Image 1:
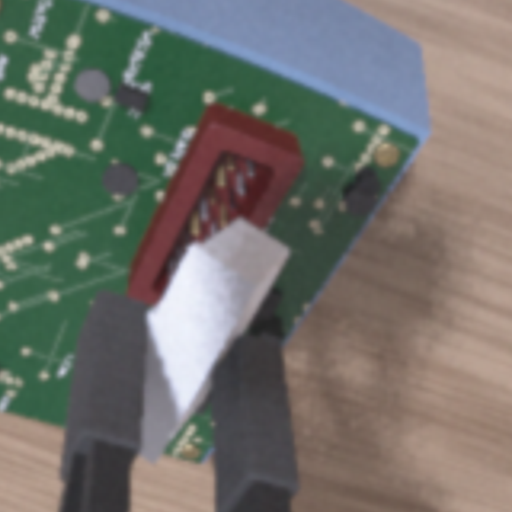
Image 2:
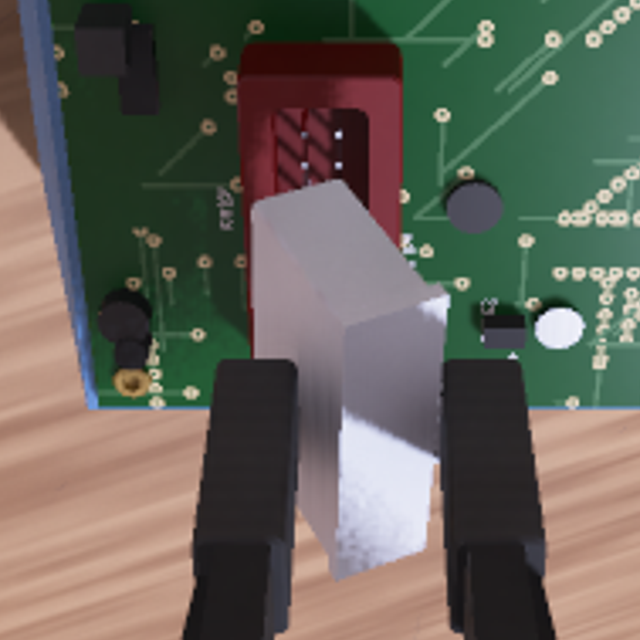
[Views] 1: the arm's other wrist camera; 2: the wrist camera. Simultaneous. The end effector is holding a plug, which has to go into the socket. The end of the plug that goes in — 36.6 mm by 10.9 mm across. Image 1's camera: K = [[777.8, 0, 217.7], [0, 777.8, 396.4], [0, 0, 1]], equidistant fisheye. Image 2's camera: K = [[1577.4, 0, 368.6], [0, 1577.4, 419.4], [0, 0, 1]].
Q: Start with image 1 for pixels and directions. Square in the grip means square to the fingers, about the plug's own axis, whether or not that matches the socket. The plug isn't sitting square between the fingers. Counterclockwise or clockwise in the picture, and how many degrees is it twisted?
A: Clockwise, 2.4°
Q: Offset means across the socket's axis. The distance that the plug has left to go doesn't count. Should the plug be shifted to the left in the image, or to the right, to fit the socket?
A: It should be shifted to the left.
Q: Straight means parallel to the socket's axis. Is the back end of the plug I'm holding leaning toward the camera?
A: Yes.
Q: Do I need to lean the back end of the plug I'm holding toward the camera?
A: No.
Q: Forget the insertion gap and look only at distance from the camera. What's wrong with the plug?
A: Too far from the camera.
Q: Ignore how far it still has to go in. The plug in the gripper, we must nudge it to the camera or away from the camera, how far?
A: To the camera, 3.5 mm.
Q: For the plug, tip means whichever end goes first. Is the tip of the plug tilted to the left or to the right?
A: The tip is tilted to the right.
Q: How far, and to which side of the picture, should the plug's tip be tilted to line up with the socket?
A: 20.1° to the left
